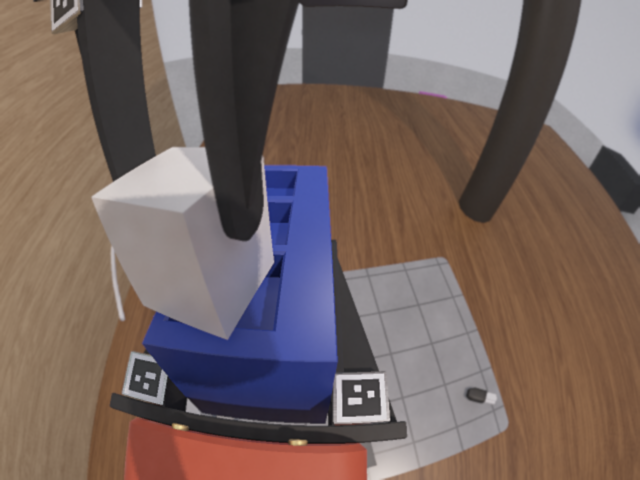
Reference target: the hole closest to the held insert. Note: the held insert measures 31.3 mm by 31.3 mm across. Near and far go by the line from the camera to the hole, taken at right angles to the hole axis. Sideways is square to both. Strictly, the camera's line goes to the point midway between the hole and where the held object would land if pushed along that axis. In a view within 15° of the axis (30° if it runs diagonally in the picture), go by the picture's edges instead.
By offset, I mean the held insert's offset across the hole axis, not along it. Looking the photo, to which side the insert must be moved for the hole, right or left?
Right
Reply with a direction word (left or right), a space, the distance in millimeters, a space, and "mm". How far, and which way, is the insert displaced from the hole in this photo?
left 6.1 mm
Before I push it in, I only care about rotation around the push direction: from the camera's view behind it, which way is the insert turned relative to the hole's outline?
Clockwise
